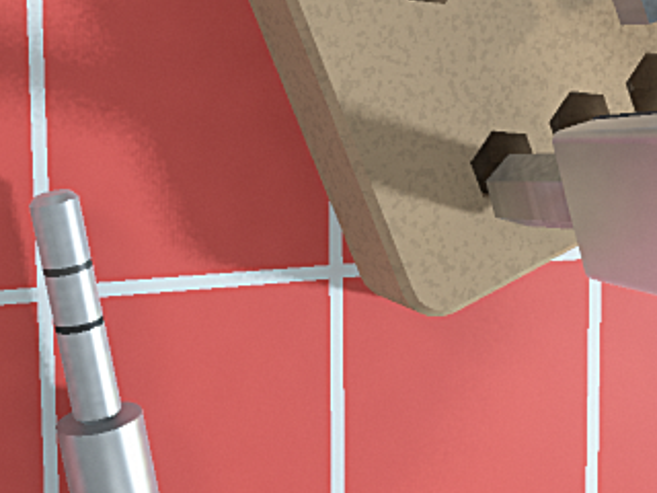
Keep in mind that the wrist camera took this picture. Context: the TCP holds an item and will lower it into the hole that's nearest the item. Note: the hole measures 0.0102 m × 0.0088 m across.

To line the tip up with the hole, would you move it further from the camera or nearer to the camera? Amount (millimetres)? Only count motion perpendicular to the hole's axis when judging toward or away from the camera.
1.0 mm nearer

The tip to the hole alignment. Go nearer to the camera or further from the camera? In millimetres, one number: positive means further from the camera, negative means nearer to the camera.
-1.0

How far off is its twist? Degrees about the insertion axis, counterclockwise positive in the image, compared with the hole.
-9

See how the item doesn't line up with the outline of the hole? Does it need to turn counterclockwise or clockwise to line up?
counterclockwise

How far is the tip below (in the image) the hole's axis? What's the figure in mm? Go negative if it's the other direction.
2.9

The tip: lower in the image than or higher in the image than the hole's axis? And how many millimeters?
2.9 mm lower

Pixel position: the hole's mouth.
(504, 165)

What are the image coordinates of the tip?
(515, 190)

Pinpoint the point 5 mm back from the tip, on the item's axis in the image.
(538, 190)

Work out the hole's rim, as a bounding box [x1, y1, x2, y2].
[471, 130, 537, 200]

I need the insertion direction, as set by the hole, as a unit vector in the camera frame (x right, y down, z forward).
[-0.24, -0.10, 0.97]

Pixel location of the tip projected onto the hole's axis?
(512, 167)

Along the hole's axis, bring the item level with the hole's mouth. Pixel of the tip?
(507, 188)
